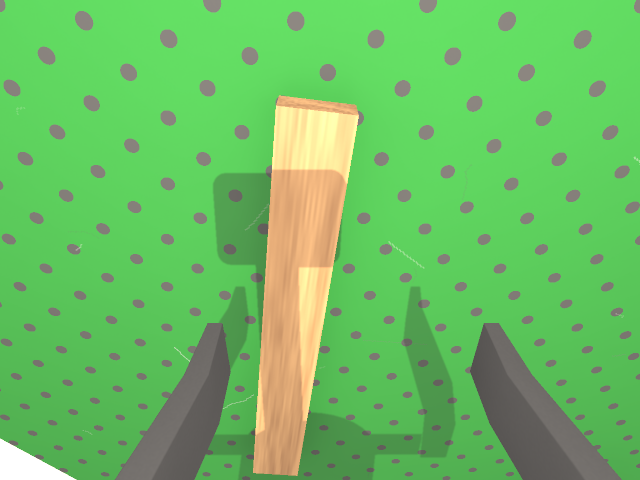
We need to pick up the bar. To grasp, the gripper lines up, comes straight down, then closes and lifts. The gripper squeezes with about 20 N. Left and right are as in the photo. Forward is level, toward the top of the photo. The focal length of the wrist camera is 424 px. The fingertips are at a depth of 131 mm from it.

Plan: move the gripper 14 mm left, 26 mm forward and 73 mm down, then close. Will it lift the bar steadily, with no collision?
No
